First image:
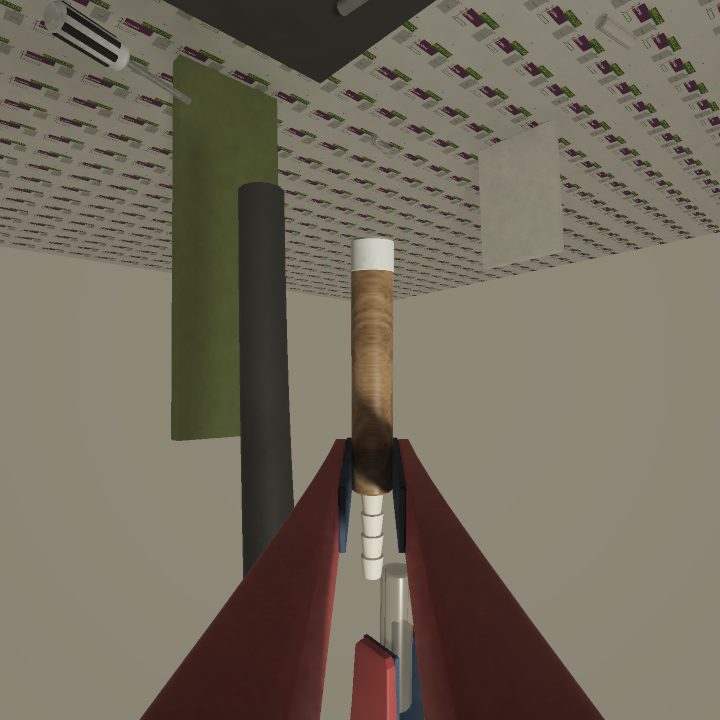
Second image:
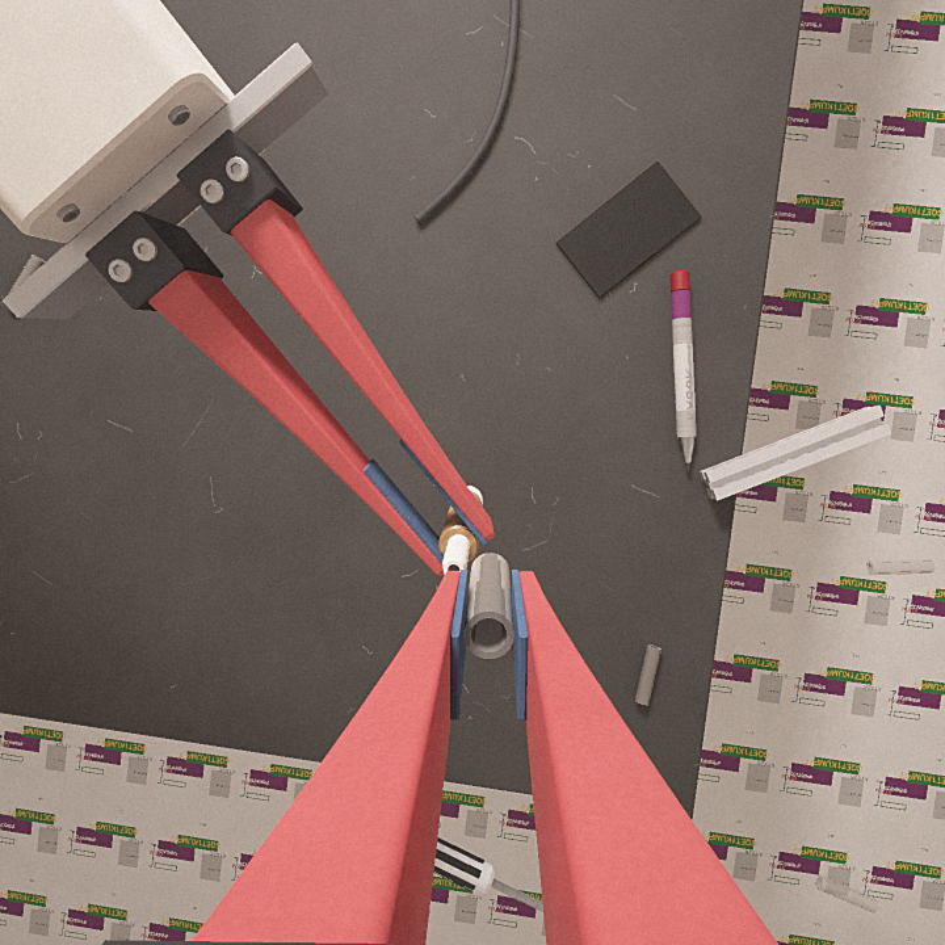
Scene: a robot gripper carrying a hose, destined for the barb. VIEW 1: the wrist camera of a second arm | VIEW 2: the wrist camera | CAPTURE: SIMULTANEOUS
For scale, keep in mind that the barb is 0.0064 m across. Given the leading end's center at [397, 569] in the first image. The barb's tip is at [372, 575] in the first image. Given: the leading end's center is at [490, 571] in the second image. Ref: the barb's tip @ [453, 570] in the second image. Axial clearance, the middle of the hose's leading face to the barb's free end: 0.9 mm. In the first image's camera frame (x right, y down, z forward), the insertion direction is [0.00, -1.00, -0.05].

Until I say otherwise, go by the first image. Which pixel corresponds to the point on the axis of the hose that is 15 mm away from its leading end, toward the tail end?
[396, 619]
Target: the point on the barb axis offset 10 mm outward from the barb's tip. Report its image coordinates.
[372, 610]
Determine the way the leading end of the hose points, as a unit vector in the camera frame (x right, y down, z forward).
[0.01, -1.00, -0.06]
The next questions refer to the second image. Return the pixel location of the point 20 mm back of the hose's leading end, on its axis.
[489, 599]
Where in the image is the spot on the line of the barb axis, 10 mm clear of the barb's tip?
[451, 582]
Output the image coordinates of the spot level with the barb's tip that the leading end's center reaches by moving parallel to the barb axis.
[490, 570]
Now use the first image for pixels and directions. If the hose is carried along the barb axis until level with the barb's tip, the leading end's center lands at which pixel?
[397, 566]
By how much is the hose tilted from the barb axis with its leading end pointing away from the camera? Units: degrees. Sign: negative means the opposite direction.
-1
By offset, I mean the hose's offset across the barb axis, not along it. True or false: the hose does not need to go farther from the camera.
True
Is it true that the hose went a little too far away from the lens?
Yes
